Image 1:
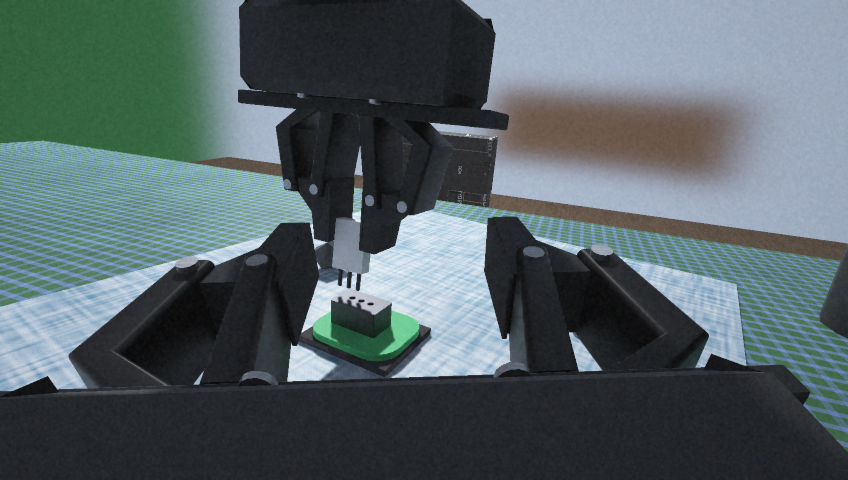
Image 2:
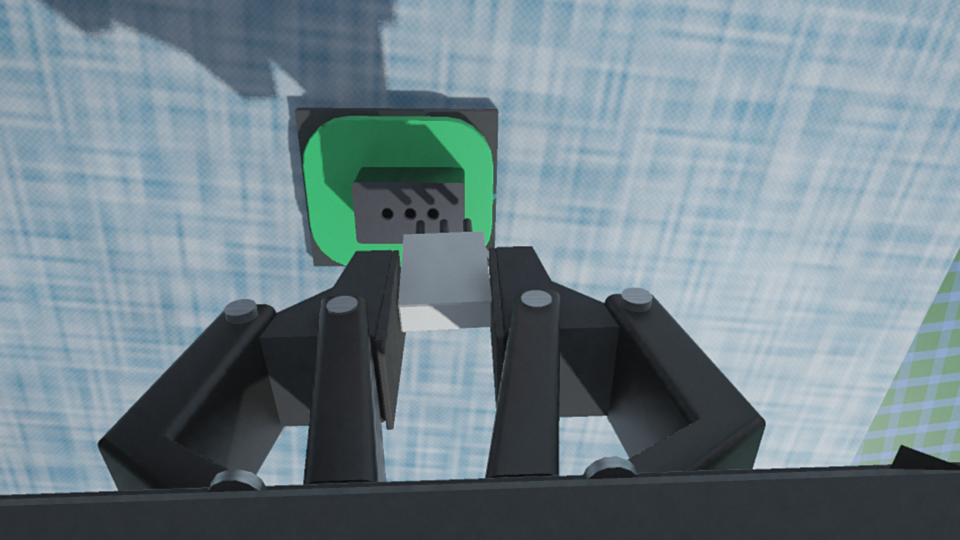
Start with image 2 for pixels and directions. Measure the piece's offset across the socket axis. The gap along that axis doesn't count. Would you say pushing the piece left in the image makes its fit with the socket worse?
No
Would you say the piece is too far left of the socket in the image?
No
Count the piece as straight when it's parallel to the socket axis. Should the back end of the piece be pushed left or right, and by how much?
Left, 3.3°
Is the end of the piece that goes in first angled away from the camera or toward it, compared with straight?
toward
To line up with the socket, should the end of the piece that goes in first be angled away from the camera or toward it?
away
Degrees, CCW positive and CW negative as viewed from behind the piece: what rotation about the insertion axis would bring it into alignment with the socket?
-1.9°
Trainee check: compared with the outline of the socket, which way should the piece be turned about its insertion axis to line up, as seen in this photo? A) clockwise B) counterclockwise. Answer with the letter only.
A
